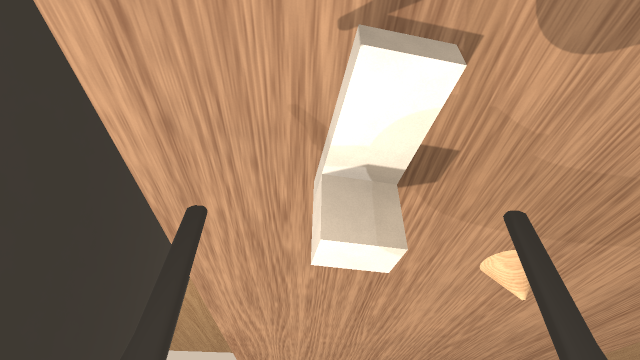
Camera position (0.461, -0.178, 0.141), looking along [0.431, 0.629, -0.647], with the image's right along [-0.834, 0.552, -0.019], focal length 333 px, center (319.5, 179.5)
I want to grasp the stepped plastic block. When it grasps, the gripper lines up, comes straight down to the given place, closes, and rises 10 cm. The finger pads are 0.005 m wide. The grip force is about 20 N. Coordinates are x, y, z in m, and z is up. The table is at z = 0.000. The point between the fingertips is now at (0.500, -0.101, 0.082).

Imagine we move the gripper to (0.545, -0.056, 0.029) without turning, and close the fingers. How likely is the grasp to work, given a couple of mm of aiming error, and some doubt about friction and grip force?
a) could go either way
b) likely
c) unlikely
c

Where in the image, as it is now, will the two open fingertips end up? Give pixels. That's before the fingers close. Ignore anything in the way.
(234, 196) and (401, 199)
